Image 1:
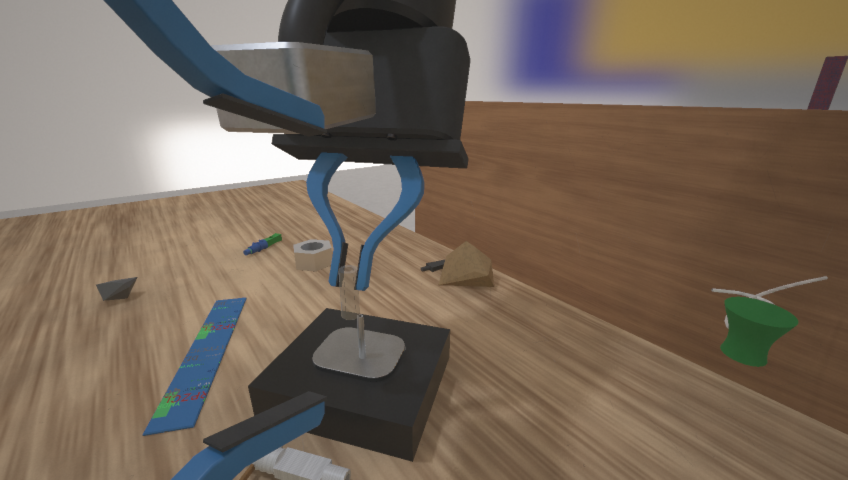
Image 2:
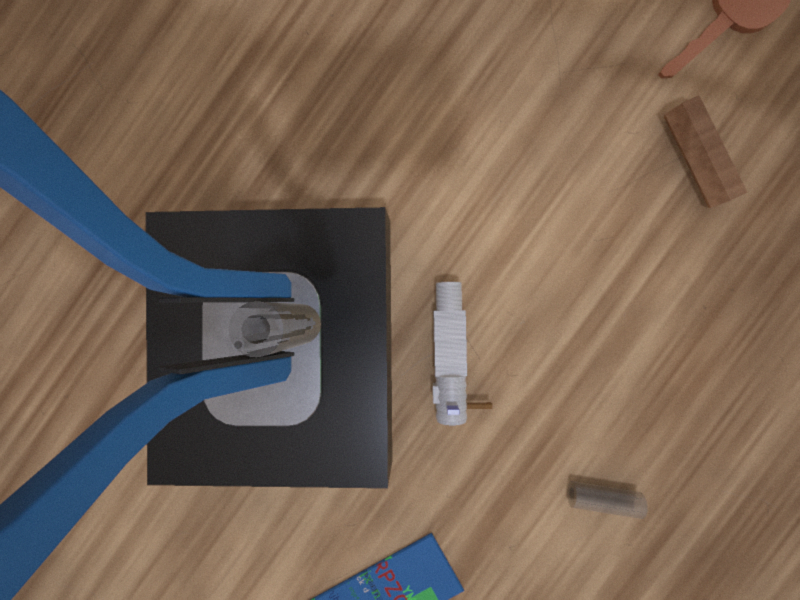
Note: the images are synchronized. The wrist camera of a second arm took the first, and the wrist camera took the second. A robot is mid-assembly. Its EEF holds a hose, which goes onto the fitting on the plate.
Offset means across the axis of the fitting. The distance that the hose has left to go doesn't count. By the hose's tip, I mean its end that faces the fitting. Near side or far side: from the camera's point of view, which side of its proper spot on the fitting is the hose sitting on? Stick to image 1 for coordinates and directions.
Near side

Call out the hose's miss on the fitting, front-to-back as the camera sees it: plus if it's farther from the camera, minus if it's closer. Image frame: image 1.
-22.0 mm

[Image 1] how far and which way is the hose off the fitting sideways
4.8 mm left

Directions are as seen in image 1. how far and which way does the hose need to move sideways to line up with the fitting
4.8 mm right

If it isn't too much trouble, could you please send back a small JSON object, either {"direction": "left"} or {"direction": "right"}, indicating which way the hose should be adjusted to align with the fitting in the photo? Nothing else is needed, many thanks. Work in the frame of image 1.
{"direction": "right"}
